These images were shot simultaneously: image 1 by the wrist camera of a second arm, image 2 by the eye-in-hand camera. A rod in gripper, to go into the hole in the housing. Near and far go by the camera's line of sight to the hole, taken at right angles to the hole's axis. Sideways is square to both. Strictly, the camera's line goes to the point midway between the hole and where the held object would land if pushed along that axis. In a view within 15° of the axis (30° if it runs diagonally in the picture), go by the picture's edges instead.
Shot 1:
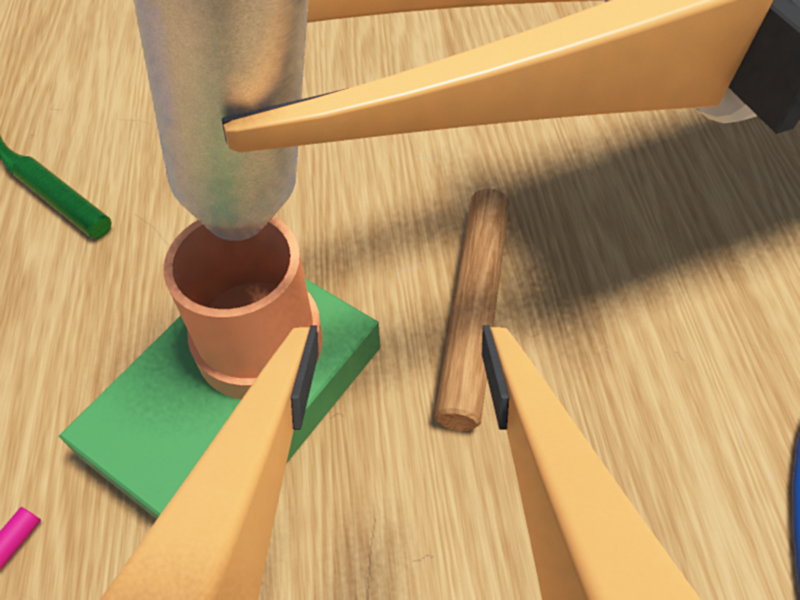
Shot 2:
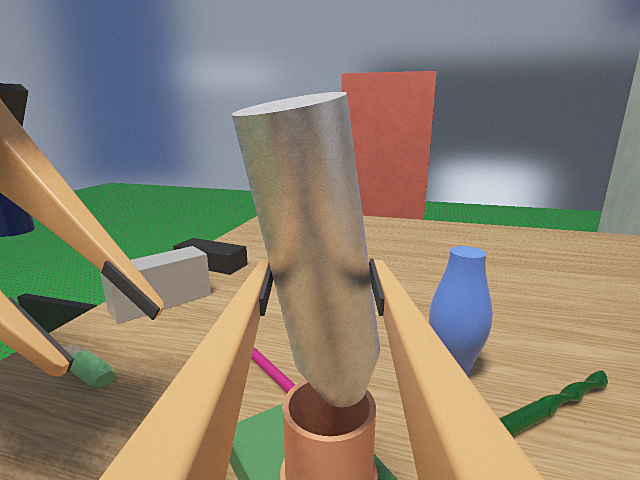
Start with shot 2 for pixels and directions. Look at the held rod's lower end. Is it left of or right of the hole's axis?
right

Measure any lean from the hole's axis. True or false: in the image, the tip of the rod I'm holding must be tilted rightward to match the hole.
False

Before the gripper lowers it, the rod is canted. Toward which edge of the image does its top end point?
Left

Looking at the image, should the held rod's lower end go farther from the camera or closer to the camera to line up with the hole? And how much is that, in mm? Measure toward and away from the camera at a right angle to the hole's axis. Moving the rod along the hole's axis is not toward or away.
4.4 mm farther

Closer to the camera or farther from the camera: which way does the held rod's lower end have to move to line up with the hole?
farther

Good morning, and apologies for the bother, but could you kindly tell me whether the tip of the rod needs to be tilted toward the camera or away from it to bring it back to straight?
Toward
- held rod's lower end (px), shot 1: (235,214)
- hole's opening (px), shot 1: (231,260)
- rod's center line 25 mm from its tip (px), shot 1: (231,152)
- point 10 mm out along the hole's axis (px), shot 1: (223,236)
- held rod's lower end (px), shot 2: (344,389)
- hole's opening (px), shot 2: (329,404)
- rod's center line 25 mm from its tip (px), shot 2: (333,335)
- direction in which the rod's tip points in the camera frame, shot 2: [0.16, 0.89, 0.43]
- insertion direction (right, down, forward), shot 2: [0.00, 0.95, 0.32]
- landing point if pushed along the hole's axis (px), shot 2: (343,413)
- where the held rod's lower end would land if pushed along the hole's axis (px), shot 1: (243,240)

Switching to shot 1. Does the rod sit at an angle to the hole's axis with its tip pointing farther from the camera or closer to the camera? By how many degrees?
9.2° farther

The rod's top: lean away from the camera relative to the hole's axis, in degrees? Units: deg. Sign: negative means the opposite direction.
-9.2
